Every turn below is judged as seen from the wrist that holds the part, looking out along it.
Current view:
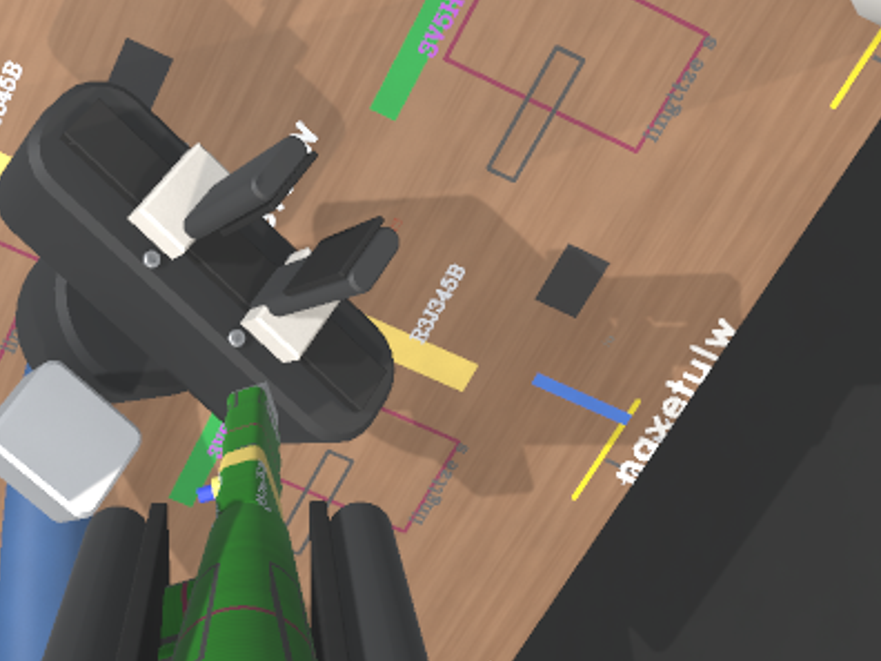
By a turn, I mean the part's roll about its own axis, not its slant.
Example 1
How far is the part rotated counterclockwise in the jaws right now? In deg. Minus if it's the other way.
16.8
